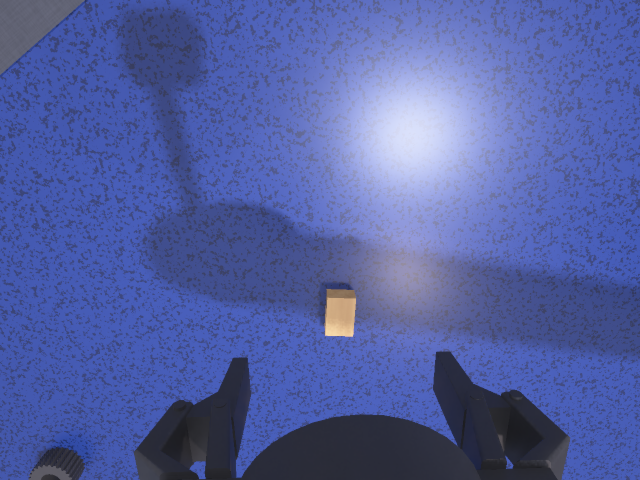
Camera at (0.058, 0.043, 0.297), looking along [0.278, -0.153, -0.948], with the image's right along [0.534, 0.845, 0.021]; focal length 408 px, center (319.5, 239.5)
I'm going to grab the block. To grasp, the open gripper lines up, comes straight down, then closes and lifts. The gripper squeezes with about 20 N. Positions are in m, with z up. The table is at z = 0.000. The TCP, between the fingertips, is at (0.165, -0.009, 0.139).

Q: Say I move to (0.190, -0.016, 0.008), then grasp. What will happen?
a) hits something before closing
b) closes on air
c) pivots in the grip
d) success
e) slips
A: d

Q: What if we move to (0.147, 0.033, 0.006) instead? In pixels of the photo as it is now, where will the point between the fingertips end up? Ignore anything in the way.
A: (364, 218)

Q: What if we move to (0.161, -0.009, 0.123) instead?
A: (335, 346)

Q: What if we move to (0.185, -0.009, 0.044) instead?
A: (347, 307)

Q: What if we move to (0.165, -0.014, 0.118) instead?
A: (330, 352)
